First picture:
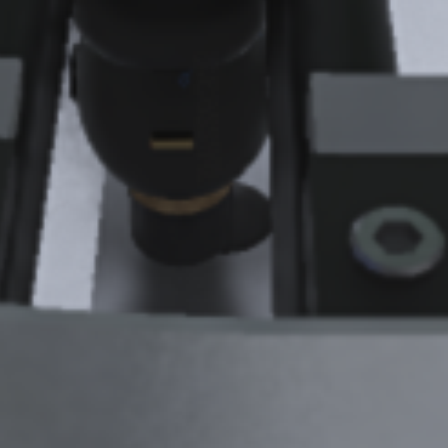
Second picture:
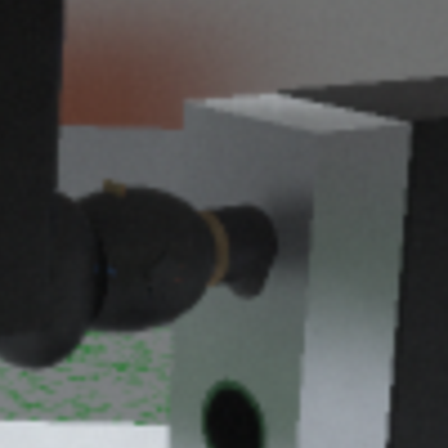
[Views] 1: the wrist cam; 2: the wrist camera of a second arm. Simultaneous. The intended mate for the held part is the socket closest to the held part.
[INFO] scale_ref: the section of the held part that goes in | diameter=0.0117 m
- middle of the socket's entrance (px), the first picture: [225, 216]
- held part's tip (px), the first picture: [181, 231]
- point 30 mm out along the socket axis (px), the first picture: [224, 35]
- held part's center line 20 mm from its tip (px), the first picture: [177, 113]
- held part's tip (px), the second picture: [253, 241]
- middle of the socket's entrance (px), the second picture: [243, 261]
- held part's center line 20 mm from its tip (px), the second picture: [150, 256]
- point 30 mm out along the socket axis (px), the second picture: [88, 285]
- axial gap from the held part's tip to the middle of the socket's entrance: 2.6 mm
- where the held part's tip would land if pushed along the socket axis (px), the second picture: [266, 239]
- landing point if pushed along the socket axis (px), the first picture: [181, 245]
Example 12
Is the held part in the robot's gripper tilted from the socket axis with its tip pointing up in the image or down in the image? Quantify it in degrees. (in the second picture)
0°
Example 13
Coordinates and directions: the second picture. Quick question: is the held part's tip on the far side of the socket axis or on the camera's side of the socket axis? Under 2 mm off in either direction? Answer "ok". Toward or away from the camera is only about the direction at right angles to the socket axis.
camera's side
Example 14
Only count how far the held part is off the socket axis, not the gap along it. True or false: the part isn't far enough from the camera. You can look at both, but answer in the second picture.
True
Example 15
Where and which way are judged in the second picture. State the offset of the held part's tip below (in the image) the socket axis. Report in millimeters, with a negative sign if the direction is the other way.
-2.9
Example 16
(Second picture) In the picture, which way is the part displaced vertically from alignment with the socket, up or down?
Up
